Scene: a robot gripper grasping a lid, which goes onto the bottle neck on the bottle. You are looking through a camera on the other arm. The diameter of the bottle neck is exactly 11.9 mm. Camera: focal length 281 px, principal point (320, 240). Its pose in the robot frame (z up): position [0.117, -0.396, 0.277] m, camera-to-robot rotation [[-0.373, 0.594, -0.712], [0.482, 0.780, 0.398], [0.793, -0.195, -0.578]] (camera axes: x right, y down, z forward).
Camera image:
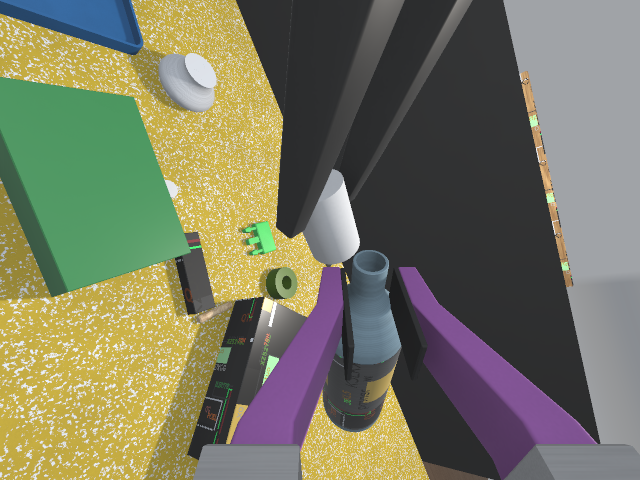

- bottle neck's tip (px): (370, 261)
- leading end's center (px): (335, 245)
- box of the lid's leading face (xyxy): [311, 228, 359, 264]
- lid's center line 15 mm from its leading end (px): (323, 212)
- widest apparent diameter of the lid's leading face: 49 px
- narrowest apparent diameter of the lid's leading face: 34 px
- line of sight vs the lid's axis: 46°
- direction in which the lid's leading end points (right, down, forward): [0.28, 0.69, 0.67]
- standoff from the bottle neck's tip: 2.4 mm
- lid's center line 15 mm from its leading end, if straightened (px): (336, 208)
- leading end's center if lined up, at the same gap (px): (371, 256)
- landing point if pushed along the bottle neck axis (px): (335, 250)
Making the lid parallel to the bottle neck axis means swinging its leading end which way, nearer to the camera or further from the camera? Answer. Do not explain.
nearer
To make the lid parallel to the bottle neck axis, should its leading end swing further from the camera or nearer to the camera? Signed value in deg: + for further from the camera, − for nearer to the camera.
-7
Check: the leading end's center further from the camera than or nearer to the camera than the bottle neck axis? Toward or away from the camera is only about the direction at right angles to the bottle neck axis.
further
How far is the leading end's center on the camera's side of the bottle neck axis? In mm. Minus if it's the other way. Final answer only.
-3.7
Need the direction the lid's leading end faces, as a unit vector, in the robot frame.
[-0.17, 0.94, -0.30]
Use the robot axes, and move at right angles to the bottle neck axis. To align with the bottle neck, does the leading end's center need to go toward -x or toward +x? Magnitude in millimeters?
+x, 0.7 mm
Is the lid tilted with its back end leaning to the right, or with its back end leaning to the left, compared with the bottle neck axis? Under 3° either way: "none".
left
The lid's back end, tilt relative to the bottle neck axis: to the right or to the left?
left
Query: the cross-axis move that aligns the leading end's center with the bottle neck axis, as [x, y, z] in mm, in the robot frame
[0.7, 6.4, 11.0]
